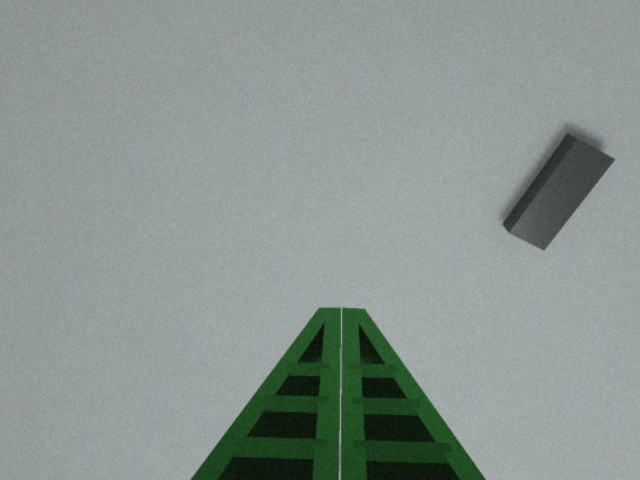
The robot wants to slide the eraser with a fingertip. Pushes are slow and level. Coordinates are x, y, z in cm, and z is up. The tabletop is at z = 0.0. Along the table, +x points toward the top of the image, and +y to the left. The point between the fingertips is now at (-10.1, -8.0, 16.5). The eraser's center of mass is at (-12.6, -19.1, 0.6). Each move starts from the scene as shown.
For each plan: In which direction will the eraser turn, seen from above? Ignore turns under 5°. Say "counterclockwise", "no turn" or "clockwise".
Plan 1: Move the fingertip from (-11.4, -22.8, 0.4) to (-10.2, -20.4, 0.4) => counterclockwise
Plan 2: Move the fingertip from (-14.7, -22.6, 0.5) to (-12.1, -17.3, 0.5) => clockwise
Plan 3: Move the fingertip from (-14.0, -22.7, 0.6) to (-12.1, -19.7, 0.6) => counterclockwise
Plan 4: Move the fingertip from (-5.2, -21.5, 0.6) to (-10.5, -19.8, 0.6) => no turn
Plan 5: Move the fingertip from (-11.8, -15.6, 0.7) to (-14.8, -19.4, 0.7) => counterclockwise
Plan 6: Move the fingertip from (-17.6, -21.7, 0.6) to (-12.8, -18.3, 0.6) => clockwise
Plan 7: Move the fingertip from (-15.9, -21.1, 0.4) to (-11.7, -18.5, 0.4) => clockwise
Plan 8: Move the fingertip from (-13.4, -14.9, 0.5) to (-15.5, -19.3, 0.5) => counterclockwise
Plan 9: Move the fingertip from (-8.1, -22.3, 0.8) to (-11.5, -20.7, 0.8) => clockwise
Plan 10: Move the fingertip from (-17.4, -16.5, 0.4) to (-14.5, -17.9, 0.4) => no turn
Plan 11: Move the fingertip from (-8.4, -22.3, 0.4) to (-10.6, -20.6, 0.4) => no turn
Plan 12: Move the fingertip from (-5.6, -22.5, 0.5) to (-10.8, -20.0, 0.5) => no turn
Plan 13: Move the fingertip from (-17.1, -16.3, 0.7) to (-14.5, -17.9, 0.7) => no turn
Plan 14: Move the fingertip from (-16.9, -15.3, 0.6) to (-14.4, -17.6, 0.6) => no turn
